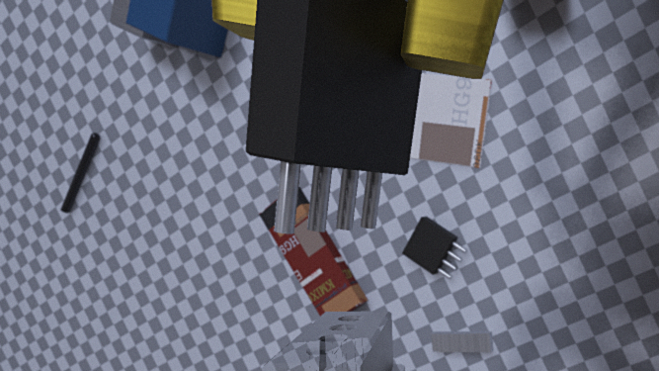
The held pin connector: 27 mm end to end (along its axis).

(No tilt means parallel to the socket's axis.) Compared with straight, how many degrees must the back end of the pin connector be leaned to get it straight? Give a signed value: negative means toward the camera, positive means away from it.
+4.9°
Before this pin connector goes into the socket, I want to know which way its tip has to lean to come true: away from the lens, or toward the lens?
Toward the lens
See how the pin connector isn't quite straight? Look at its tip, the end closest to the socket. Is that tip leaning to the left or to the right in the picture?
Left
